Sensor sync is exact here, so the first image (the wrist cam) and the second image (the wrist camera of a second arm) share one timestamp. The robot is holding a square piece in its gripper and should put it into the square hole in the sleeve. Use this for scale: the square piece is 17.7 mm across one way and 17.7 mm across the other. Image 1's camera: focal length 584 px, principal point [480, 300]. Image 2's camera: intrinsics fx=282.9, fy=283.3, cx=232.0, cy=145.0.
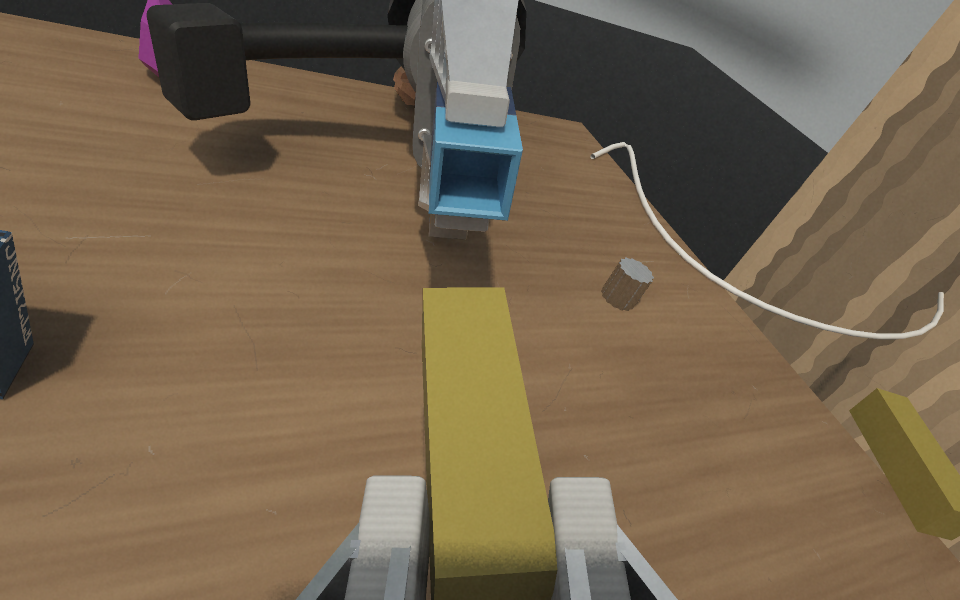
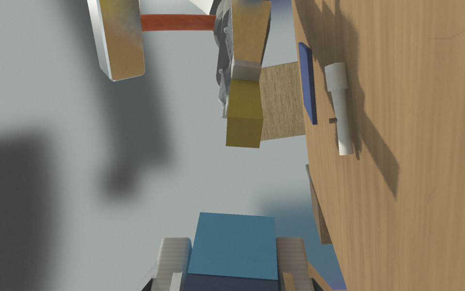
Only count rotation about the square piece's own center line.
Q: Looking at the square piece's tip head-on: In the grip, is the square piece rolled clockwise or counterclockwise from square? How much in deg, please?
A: counterclockwise, 5°
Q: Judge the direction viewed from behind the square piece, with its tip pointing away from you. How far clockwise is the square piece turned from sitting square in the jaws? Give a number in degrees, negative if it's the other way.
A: +5
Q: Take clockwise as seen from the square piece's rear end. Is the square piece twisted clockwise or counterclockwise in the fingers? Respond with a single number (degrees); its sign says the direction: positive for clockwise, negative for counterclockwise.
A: +5
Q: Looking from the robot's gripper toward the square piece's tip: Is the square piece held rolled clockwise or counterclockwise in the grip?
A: clockwise
